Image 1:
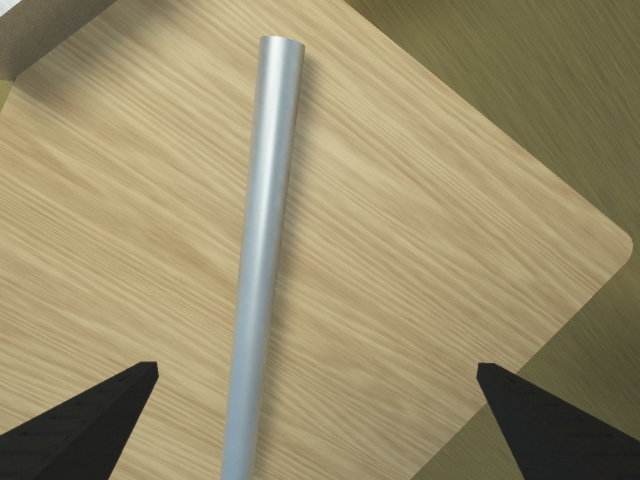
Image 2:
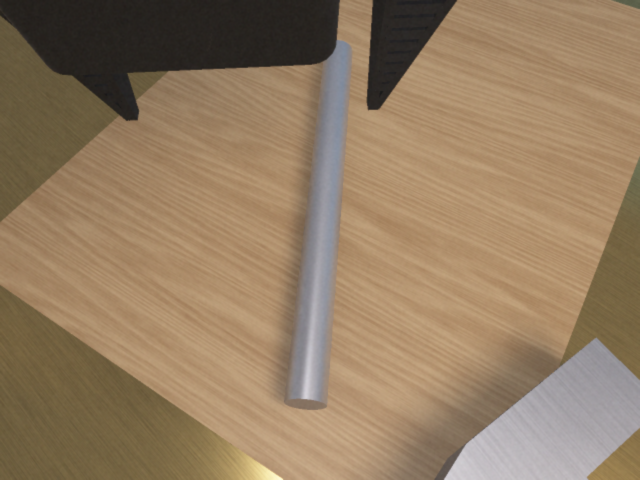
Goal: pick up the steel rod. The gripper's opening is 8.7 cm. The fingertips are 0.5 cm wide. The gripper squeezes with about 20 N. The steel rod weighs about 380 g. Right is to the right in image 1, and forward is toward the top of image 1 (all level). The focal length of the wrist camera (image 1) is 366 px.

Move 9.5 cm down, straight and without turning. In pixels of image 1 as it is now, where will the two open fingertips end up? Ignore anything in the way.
(235, 256) and (401, 257)

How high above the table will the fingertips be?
-2.0 cm

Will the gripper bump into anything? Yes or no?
Yes

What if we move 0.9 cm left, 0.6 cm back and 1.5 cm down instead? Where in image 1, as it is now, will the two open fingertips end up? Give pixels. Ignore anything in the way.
(153, 356) and (428, 357)

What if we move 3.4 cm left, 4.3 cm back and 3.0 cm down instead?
(114, 418) and (341, 419)

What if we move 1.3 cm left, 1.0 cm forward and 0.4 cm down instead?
(113, 328) and (430, 329)

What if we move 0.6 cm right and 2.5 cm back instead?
(189, 444) and (487, 445)

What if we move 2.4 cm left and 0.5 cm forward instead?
(64, 352) and (388, 354)

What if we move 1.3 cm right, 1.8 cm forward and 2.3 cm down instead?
(222, 276) and (494, 278)

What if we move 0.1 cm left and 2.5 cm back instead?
(166, 442) and (465, 443)

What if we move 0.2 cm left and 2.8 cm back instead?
(161, 450) and (458, 451)
